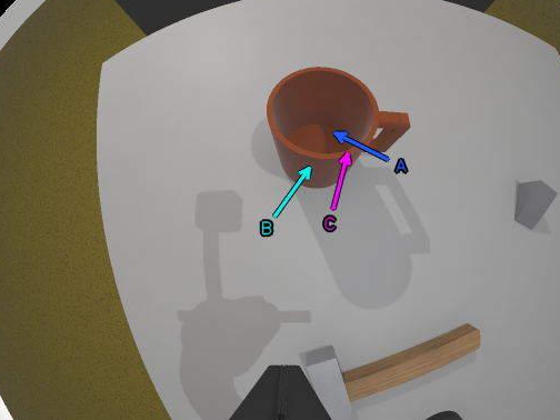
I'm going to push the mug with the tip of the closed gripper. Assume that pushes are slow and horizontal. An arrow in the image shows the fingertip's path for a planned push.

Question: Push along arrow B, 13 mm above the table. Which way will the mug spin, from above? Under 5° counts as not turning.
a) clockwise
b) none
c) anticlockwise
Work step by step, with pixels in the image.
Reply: The push goes from (275, 215) to (309, 168).
In the image, it goes mostly up.
The center of mass is at (326, 138). Projected to the push's height, it's at (323, 149).
The push's line passes through the center of mass.
Pushing up, through the center of mass, slides it with almost no turn.
Answer: b
